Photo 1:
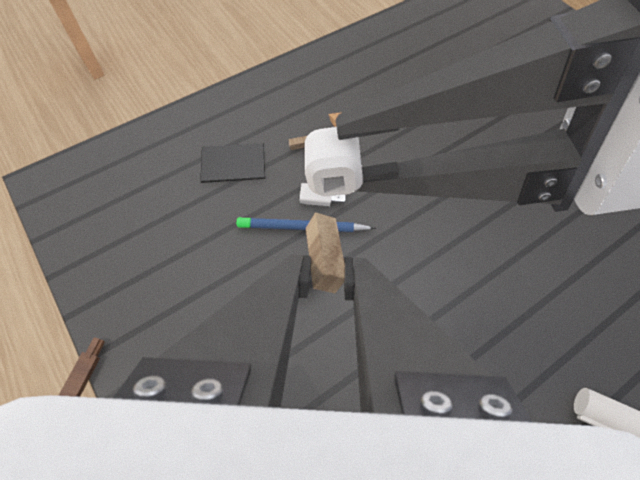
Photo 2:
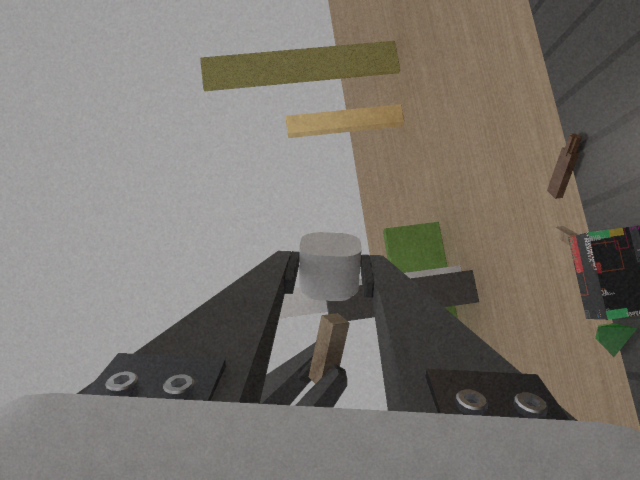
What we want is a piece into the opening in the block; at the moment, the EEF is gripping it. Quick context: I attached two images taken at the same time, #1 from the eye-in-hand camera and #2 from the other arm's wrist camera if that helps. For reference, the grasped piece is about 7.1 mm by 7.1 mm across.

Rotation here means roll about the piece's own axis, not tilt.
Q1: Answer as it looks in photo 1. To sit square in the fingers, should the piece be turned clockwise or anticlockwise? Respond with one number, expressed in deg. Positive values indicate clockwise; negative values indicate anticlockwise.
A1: -24.9
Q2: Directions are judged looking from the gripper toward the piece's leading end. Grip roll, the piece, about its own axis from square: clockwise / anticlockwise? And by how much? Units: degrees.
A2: 24.9° clockwise
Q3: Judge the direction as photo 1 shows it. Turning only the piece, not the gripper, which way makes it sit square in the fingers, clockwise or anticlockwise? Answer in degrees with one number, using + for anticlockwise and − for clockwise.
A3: +24.9
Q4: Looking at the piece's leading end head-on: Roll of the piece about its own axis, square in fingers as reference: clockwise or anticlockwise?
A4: Anticlockwise
